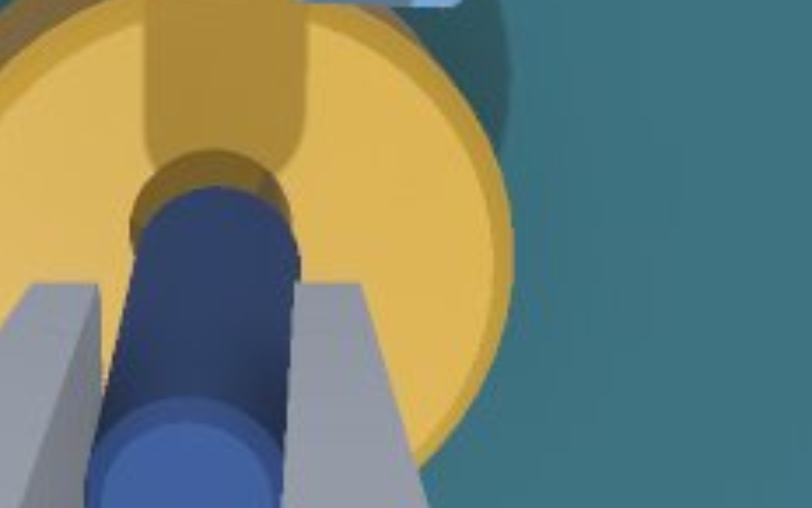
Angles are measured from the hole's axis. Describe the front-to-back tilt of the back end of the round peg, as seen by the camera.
Leaning toward the camera

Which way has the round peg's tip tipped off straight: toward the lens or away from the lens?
Away from the lens, by 4°.

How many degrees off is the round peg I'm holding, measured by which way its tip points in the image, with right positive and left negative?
8°

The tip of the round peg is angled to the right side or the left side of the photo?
It is angled to the right side.

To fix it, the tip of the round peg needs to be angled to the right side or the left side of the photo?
It needs to be angled to the left side.

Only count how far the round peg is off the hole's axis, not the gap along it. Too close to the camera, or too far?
Too close.

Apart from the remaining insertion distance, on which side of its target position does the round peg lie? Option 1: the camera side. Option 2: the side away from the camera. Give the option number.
1

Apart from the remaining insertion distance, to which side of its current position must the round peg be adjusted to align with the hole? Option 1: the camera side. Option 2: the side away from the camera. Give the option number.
2
